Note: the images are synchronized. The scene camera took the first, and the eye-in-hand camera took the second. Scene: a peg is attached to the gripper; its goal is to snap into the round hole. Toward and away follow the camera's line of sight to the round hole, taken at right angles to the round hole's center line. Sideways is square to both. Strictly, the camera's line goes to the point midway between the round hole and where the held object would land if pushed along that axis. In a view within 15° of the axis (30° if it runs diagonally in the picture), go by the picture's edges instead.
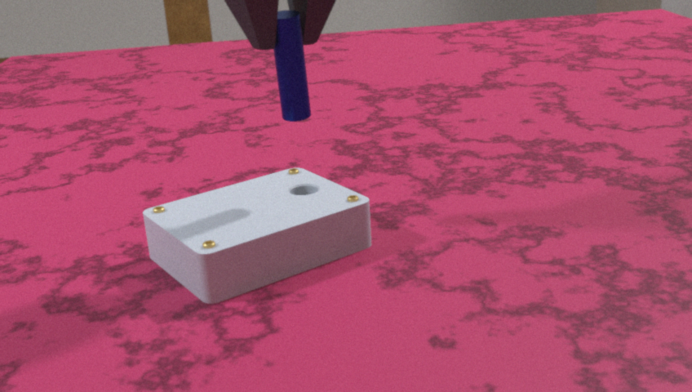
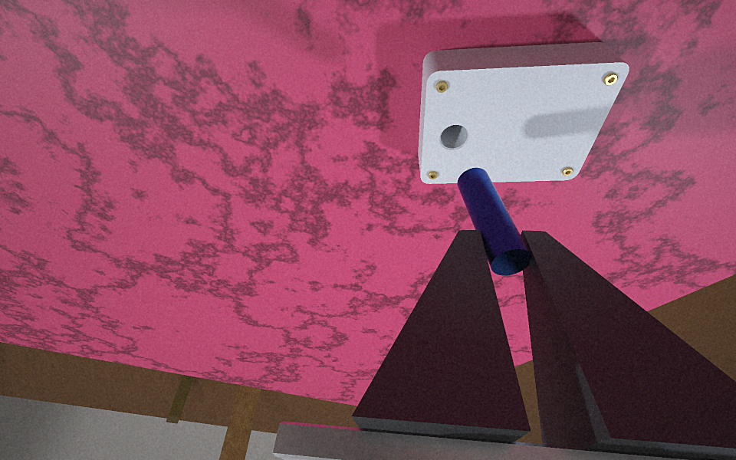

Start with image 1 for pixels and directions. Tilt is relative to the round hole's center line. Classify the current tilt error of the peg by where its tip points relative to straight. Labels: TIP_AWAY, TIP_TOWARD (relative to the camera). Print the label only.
TIP_AWAY

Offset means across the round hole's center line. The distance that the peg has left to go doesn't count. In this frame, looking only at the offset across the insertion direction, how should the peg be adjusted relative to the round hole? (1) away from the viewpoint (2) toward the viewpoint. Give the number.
1

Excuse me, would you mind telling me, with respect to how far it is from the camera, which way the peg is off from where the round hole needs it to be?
Too near the camera

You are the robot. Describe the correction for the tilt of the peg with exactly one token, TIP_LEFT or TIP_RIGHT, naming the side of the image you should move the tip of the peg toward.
TIP_LEFT

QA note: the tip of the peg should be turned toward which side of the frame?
Left
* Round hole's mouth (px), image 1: [304, 189]
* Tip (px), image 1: [296, 115]
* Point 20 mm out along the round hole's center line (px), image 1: [299, 139]
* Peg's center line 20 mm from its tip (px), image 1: [290, 63]
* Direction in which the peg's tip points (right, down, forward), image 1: [0.08, 0.88, 0.47]
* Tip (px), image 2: [472, 180]
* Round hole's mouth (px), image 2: [454, 137]
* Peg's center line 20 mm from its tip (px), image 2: [490, 218]
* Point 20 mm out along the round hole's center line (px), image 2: [461, 168]
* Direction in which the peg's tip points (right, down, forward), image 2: [-0.05, -0.68, 0.73]
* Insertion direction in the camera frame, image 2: [0.03, -0.75, 0.67]
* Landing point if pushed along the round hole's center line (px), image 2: [460, 132]
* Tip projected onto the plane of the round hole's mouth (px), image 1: [303, 192]

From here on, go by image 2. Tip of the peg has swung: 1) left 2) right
1

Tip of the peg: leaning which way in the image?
Left

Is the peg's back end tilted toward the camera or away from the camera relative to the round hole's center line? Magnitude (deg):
3° toward

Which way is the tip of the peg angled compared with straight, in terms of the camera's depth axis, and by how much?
Away from the camera, 3°
